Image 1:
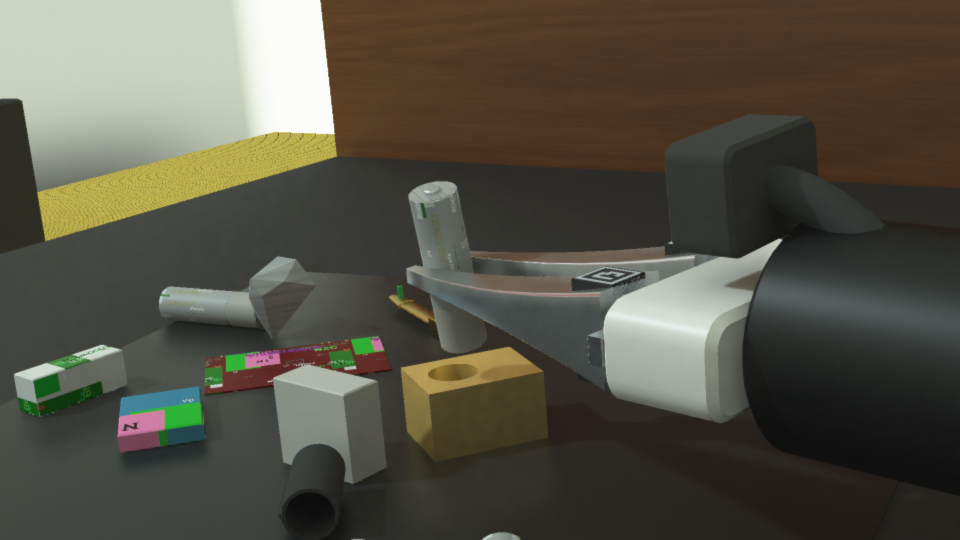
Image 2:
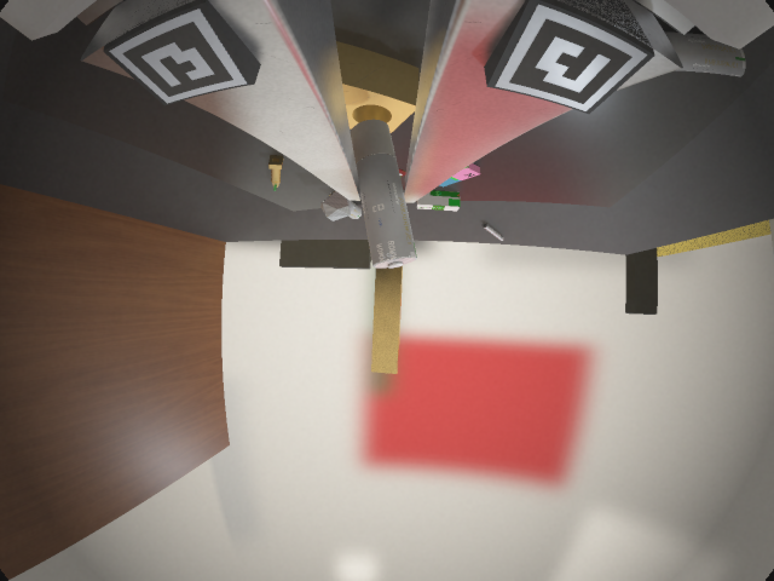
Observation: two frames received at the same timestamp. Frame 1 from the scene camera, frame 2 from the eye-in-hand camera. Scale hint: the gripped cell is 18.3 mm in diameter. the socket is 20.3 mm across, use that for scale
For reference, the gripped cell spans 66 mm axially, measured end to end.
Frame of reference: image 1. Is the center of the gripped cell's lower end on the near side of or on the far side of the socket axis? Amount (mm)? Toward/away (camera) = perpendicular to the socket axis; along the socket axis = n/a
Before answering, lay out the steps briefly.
Image 1: tip at (464, 341), socket at (453, 372)
Image 2: tip at (369, 130), socket at (371, 115)
Let g be the gap along the axis, d the offset away from image 1's camera, and s the offset to the right in image 1
s ≈ 5.3 mm
In image 1 it looks 11.6 mm out along the axis: 0.95 g + 0.33 d = 11.6
In image 2 it looks -0.5 mm across the axis (right is positive): -0.63 d - 0.78 s = -0.5
Solving: g = 14.2 mm, d = -5.8 mm
So: 5.8 mm to the near side
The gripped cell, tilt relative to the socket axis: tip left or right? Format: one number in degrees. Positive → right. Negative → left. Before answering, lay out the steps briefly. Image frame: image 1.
Tip at (464, 341)
50 mm back along its center line: (440, 227)
If it were straight, that would be at (453, 216)
The difference has a component of 14.2 px left
At about 2.65 px/mm, that's 14.2 / 2.65 = 5.4 mm
Its back end leans asin(5.4 / 50) = 6° that way, so its tip points right
So: +6
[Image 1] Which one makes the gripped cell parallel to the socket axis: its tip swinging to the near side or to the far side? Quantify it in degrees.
12 deg to the near side
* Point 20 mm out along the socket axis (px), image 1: (449, 324)
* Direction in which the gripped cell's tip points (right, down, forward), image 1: [0.17, 0.88, 0.45]
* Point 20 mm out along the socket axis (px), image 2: (369, 148)
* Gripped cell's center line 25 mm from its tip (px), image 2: (378, 175)
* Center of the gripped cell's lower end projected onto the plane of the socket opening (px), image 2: (371, 107)
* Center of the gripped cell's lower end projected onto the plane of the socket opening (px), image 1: (467, 376)
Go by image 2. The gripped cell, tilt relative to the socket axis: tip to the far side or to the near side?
Far side
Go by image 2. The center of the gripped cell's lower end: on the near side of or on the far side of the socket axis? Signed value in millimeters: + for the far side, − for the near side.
-7.9
